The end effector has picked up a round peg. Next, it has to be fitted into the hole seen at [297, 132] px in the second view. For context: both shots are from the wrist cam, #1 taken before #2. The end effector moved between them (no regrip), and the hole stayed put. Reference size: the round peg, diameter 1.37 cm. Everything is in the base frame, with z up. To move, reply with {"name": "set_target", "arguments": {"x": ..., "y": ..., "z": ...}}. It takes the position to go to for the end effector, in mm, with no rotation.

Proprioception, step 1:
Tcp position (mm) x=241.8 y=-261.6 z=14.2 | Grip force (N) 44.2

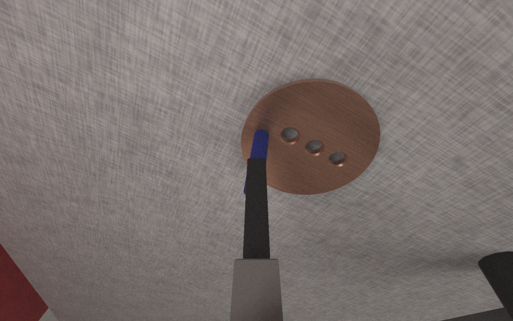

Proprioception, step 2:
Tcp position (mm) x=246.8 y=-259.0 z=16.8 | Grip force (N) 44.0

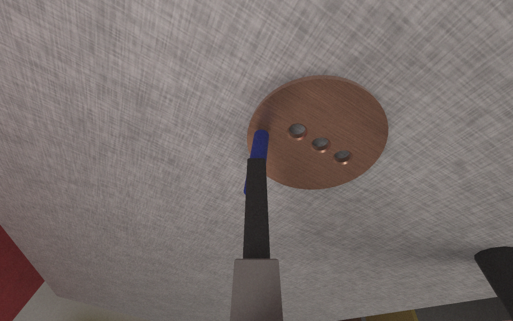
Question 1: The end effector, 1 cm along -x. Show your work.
Now at x=246.8 y=-259.0 z=16.8
Move by x=-10.0 y=0.0 z=0.0
x: 246.8 - 10.0 = 236.8
y: -259.0 + 0.0 = -259.0
z: 16.8 + 0.0 = 16.8
Answer: {"name": "set_target", "arguments": {"x": 236.8, "y": -259.0, "z": 16.8}}
